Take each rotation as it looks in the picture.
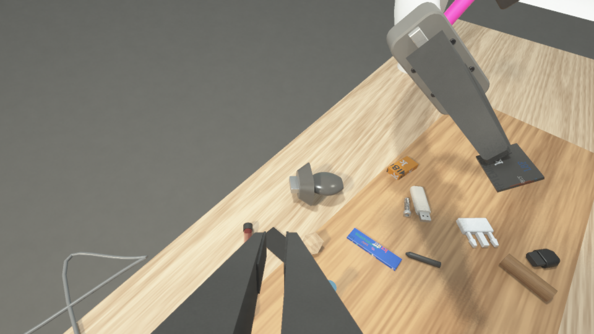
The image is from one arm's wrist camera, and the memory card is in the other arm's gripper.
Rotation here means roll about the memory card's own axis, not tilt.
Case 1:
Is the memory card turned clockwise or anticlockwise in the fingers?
Clockwise
